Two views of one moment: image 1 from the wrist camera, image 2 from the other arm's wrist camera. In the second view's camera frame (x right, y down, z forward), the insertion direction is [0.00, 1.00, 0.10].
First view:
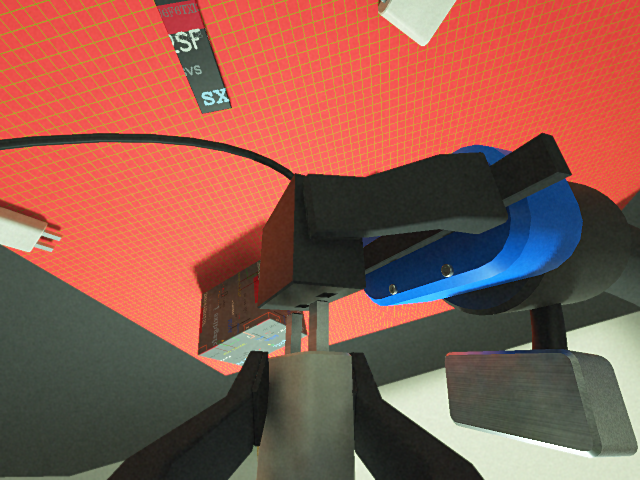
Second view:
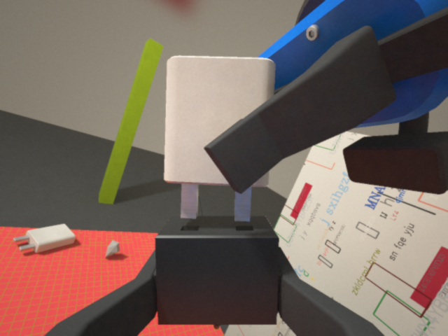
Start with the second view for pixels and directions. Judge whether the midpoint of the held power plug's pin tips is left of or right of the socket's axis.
left
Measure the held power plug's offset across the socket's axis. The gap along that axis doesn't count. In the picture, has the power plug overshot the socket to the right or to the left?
It has overshot to the left.
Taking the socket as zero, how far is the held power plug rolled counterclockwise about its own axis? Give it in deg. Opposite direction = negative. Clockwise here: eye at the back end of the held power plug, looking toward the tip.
-2
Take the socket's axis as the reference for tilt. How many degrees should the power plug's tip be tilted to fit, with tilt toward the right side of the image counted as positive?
2°
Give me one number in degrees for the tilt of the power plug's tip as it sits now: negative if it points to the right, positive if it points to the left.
+2°
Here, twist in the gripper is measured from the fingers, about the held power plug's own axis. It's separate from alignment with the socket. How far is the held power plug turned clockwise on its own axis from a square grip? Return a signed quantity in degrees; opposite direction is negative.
24
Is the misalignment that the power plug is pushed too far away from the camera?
Yes
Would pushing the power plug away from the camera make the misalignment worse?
Yes
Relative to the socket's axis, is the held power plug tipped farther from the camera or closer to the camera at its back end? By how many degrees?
farther, 3°
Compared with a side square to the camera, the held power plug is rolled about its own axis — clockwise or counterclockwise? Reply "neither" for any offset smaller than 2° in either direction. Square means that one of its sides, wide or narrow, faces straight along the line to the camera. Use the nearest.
clockwise
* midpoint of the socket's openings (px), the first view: [313, 301]
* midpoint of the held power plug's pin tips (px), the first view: [305, 308]
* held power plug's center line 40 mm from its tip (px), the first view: [300, 446]
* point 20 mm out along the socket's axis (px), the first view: [314, 362]
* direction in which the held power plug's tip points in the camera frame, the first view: [0.01, -0.90, 0.43]
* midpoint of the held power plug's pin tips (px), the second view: [215, 219]
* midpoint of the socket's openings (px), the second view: [217, 228]
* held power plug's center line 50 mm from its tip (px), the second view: [220, 97]
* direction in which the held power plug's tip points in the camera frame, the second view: [-0.04, 1.00, 0.05]
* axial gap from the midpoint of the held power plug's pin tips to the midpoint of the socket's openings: 2.6 mm
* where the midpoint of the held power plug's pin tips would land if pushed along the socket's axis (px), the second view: [215, 225]
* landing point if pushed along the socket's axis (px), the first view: [305, 301]
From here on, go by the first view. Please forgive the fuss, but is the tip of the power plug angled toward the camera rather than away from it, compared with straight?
No
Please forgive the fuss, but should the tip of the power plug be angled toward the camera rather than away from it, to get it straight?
Yes
